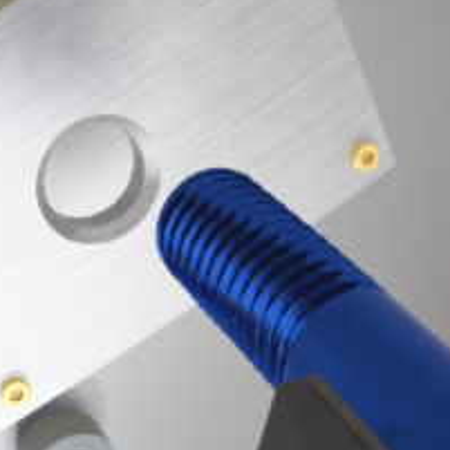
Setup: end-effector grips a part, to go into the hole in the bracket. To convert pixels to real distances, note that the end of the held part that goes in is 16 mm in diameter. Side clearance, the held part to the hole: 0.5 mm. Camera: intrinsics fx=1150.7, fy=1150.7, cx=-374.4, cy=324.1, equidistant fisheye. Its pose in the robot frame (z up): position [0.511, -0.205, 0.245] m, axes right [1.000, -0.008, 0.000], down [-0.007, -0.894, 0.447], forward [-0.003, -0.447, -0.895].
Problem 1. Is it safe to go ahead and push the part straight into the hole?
No. Move the part 6.7 mm down in the image. Then slide it straight in.
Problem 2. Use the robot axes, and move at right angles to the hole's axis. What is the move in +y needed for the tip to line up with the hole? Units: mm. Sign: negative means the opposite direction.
-6.7
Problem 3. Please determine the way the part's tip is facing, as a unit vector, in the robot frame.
[0.00, 0.02, -1.00]
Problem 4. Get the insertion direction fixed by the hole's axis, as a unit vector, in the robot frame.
[0.00, 0.00, -1.00]
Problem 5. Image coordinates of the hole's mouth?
[99, 180]
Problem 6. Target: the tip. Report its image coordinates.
[208, 224]
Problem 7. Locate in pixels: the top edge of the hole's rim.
[107, 127]
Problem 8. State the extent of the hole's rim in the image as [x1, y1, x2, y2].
[48, 127, 149, 232]
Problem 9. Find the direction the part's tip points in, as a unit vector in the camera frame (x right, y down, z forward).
[0.00, -0.46, 0.89]
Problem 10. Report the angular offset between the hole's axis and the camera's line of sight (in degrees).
30 degrees
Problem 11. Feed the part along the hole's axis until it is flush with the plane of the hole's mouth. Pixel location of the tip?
[107, 138]
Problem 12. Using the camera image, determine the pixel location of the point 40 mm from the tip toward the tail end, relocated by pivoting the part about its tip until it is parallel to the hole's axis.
[379, 382]
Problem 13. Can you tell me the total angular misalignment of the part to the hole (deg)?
1 degree
